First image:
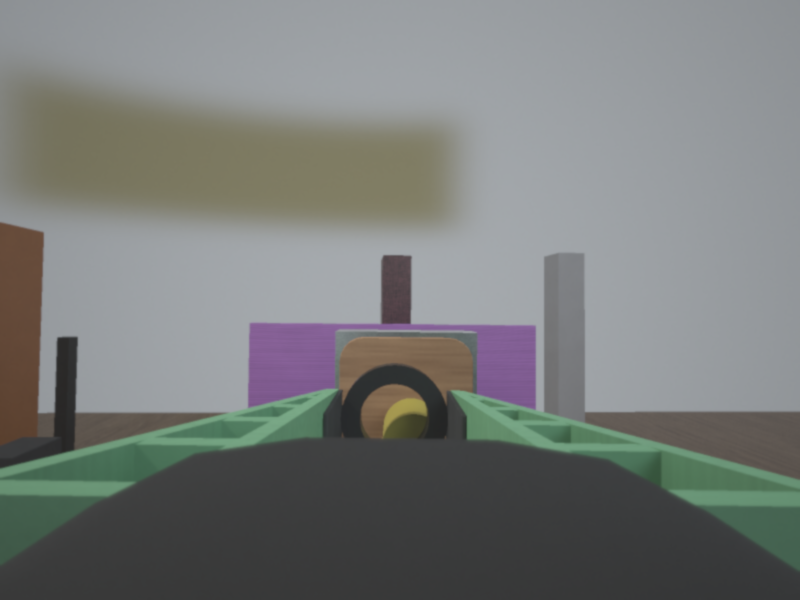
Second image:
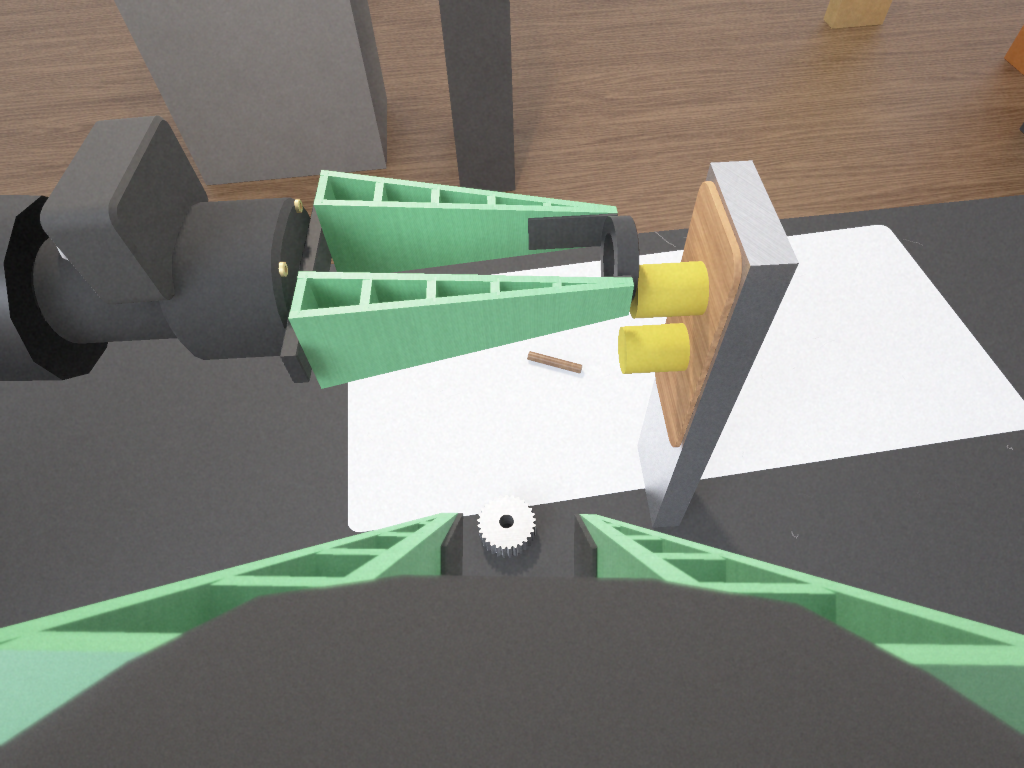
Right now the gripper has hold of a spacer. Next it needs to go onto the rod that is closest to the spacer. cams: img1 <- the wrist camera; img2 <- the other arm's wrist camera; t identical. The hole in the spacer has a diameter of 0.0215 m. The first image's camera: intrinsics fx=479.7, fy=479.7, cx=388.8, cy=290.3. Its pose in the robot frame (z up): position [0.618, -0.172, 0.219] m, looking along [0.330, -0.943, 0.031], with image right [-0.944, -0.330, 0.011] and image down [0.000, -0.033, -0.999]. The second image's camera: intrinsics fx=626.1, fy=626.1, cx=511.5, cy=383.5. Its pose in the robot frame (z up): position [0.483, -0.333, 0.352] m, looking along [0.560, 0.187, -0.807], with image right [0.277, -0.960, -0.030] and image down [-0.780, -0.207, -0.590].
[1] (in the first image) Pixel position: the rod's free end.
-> [413, 446]
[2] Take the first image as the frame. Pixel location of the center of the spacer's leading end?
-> [394, 414]
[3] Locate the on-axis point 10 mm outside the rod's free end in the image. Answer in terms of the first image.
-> [415, 455]
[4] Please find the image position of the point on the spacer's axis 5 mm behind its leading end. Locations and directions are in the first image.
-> [394, 417]
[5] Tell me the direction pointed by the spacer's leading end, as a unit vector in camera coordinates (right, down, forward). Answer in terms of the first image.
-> [-0.01, 0.06, 1.00]
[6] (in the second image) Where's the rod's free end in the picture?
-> [632, 291]
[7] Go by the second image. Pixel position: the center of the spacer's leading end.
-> [629, 260]
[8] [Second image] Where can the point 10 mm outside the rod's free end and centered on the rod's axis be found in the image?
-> [607, 293]
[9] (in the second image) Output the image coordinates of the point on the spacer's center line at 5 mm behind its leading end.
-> [616, 260]
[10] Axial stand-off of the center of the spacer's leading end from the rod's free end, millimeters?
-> 1.6 mm
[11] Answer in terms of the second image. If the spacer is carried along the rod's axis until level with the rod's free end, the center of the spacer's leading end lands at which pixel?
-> [633, 259]
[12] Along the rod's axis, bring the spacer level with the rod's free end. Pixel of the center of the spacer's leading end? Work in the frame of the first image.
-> [394, 413]
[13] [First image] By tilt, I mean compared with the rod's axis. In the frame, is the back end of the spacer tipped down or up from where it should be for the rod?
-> up
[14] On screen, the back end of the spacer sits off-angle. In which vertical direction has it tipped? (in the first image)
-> Up
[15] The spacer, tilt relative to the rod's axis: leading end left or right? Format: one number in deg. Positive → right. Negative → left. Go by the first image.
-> -1
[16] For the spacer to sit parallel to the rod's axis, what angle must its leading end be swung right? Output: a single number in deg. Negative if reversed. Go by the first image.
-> 1
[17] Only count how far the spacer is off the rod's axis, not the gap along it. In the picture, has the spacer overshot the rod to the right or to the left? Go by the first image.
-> It has overshot to the left.
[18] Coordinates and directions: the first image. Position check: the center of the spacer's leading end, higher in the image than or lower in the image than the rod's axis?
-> Higher
